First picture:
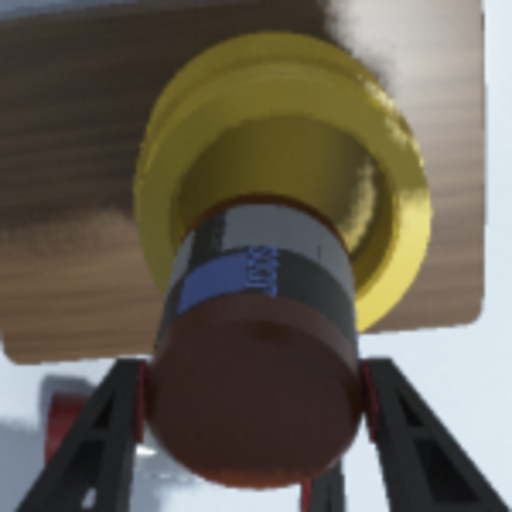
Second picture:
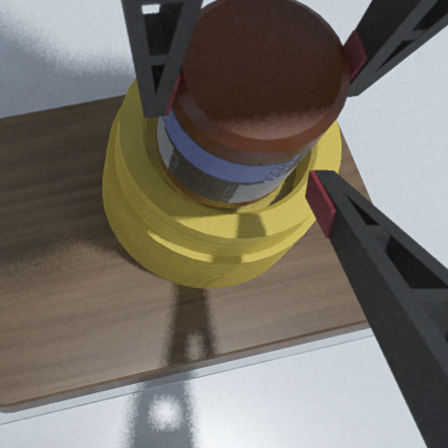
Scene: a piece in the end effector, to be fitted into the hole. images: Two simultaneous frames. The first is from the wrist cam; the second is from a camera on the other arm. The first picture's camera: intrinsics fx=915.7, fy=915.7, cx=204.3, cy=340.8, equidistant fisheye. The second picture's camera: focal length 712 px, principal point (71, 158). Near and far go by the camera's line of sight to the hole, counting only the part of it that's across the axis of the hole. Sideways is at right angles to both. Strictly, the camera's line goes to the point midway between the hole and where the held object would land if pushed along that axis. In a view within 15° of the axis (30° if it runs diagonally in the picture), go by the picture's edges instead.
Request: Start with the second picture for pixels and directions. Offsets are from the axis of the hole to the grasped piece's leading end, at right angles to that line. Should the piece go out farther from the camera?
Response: Yes

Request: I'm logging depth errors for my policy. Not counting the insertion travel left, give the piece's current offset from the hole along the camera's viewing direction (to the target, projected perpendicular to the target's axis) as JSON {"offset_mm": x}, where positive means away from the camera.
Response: {"offset_mm": -8}

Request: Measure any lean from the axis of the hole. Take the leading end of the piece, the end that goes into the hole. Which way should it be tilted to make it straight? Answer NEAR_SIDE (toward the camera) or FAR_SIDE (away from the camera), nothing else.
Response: NEAR_SIDE
